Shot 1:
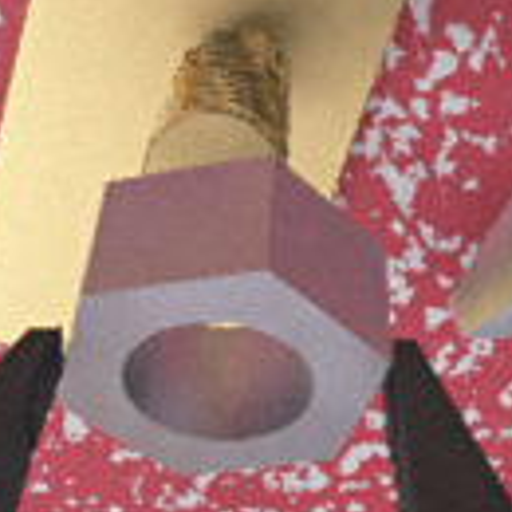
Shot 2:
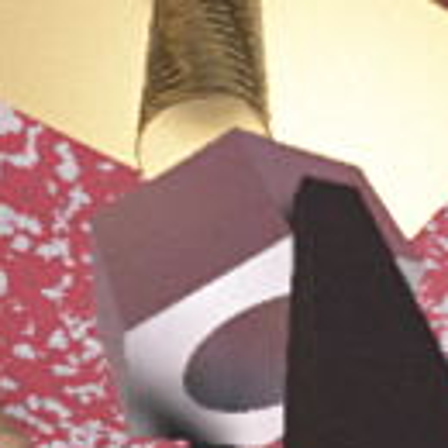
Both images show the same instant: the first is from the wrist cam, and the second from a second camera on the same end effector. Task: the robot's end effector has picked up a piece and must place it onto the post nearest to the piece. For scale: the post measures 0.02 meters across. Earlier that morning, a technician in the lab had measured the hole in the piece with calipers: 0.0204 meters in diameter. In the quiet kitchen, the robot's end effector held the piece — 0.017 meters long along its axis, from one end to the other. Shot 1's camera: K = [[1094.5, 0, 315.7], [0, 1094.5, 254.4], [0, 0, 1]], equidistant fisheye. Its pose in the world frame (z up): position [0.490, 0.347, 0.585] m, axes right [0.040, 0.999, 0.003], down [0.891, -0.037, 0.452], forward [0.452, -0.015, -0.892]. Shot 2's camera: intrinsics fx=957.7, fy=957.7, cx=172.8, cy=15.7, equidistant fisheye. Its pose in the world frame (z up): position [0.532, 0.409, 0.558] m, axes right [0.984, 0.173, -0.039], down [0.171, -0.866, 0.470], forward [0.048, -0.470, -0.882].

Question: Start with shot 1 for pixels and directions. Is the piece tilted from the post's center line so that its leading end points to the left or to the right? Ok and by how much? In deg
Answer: left, 3°
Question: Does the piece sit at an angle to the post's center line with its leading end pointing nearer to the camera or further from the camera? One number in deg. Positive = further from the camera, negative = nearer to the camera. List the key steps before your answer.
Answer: If it were straight, the piece would be seen about 28° from end-on
It's seen about 46° from end-on
Its back end leans 46 - 28 = 18° further from the camera, so its leading end points nearer to the camera
Answer: -18
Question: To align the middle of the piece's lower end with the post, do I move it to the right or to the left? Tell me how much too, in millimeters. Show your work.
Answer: Leading end at (227, 268), post at (213, 177)
Gap along the axis ≈ 22.2 mm
Pushed straight on, it lands at (238, 191)
Its miss has a component of 27.5 px to the right
Scale that way ≈ 7.51 px/mm
Offset = 27.5 / 7.51 = 3.7 mm
Answer: left, 3.7 mm
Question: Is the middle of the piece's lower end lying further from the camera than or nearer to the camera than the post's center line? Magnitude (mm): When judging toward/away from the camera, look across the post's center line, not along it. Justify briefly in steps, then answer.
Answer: Shot 1: leading end at (227, 268), post at (213, 177)
Shot 2: leading end at (225, 246), post at (204, 154)
Let g be the gap along the axis, d the offset away from shot 1's camera, and s the offset to the right in shot 1
s ≈ 3.7 mm
In shot 1 it looks 9.9 mm out along the axis: 0.4 g + 0.92 d - 0.03 s = 9.9
In shot 2 it looks 10.8 mm out along the axis: 0.59 g + 0.32 d - 0.74 s = 10.8
Solving: g = 22.3 mm, d = 1.2 mm
Answer: further, 1.2 mm
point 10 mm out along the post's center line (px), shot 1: (206, 209)
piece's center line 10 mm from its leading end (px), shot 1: (221, 334)
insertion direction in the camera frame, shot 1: [0.00, -0.45, 0.89]
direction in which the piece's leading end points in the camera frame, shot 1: [0.01, -0.71, 0.70]
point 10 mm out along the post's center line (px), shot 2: (203, 199)
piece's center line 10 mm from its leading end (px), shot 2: (253, 308)
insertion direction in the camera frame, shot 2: [0.04, -0.47, 0.88]
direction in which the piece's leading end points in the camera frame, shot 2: [-0.27, -0.52, 0.81]
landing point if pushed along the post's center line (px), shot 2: (224, 137)
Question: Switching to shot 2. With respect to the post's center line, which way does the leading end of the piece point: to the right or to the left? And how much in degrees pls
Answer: left, 18°
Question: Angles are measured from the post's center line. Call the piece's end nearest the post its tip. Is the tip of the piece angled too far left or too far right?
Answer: Too far left
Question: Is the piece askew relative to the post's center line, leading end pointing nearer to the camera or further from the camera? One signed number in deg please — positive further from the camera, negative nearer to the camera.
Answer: -5
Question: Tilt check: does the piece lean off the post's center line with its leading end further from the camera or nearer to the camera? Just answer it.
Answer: nearer
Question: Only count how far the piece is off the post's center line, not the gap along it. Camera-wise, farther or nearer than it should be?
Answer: Nearer
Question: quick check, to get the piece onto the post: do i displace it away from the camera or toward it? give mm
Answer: away from the camera, 2.8 mm
